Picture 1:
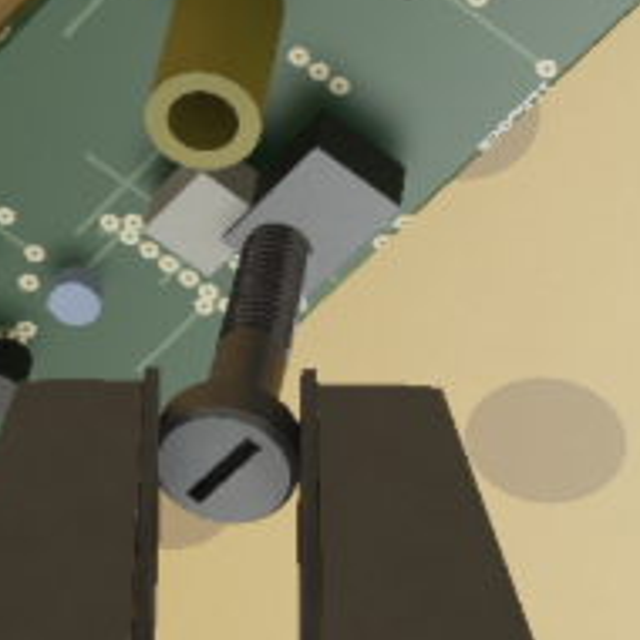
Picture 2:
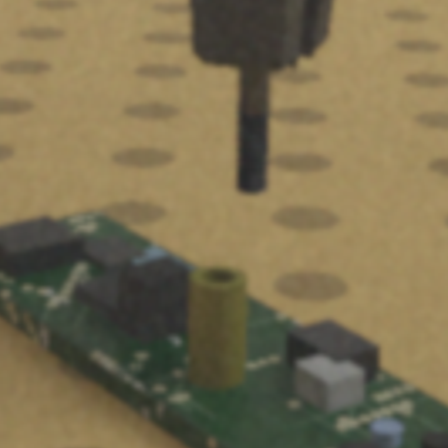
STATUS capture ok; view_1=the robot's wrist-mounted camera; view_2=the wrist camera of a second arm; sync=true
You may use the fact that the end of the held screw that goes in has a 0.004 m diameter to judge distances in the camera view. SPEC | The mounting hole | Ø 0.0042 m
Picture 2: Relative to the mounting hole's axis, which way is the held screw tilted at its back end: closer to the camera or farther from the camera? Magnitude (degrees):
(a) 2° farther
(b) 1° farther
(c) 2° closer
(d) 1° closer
c
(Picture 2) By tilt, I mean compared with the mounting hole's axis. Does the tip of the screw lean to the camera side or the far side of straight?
It leans to the far side, by 2°.
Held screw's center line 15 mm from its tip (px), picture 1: (236, 418)
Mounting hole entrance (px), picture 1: (202, 121)
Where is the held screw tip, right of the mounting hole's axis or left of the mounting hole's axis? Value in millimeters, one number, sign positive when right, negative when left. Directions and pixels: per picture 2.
3
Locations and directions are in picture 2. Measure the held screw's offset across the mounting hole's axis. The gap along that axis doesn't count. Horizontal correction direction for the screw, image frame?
left
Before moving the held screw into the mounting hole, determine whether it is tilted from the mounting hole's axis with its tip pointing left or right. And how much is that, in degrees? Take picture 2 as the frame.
Right, 1°
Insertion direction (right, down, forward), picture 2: [-0.04, 0.95, 0.32]
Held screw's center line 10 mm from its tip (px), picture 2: (253, 107)
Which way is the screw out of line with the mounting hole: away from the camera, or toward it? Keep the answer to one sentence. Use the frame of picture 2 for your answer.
It is out of line away from the camera.
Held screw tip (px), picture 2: (251, 189)
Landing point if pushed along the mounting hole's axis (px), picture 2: (249, 261)
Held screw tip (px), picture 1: (278, 249)
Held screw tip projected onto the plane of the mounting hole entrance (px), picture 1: (295, 158)
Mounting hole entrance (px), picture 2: (218, 276)
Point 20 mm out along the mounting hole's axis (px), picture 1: (152, 331)
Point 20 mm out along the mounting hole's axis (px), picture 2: (223, 109)
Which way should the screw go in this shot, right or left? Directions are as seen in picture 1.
It should go left.
